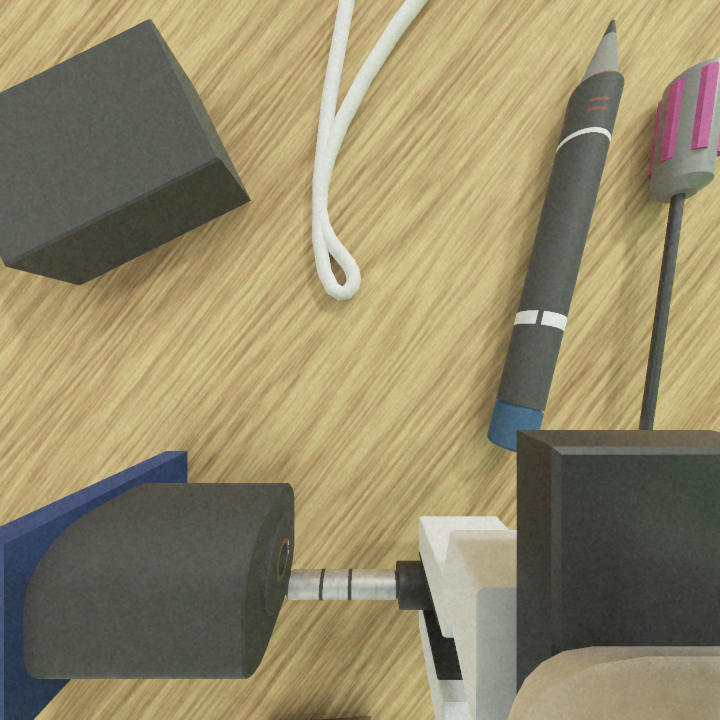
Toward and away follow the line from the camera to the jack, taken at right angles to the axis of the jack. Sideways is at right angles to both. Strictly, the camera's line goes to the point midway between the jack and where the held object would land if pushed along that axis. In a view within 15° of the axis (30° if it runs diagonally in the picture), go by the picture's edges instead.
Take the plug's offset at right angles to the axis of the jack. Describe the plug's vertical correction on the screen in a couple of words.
Move it up
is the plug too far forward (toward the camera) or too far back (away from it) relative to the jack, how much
too far back, 9.0 mm
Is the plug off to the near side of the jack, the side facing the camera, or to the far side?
far
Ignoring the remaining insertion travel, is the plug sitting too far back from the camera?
Yes.
